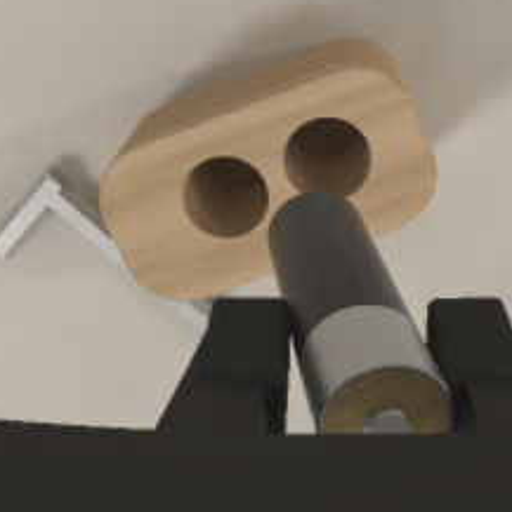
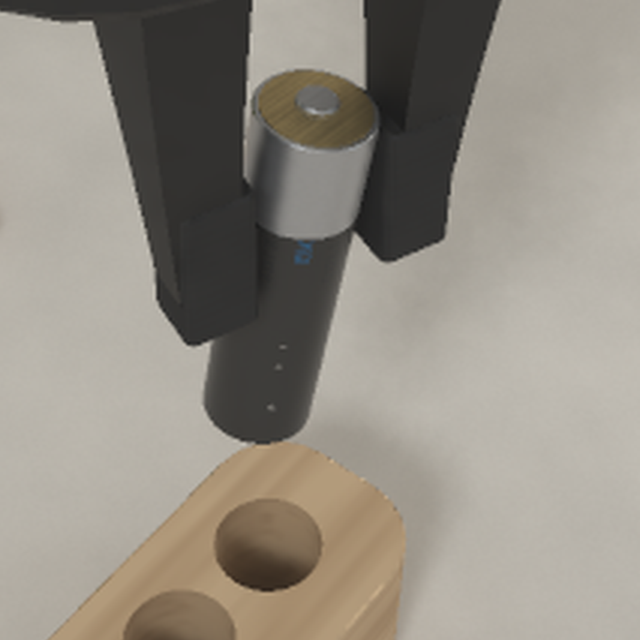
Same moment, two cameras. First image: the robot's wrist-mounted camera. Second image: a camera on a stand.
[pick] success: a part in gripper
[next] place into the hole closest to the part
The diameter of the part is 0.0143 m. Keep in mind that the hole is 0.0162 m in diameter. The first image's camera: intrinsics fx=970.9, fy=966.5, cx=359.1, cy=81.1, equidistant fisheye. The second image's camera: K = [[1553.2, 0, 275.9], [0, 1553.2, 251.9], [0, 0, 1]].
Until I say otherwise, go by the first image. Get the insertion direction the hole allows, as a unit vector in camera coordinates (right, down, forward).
[-0.04, -0.22, 0.98]
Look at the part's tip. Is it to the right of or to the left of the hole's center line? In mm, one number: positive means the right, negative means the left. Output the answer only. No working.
-2
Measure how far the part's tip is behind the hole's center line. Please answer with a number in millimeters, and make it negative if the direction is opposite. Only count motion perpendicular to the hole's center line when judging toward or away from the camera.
0
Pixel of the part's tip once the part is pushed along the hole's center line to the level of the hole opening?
[317, 162]
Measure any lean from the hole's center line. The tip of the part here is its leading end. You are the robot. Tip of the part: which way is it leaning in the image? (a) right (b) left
b
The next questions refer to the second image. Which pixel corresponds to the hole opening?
[268, 543]
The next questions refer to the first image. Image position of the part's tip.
[315, 234]
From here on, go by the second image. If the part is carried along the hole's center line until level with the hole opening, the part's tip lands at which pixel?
[258, 551]
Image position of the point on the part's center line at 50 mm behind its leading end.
[316, 107]
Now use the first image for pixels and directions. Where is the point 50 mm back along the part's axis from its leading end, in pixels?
[386, 425]
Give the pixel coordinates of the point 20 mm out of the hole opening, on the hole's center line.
[327, 195]
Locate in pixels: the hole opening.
[327, 159]
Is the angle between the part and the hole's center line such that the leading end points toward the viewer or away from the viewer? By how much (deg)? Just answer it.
toward, 2 deg
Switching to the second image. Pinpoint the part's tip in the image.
[256, 403]
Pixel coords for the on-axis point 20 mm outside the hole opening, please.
[267, 465]
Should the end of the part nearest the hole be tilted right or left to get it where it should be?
right
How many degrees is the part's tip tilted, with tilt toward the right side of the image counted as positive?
-8°
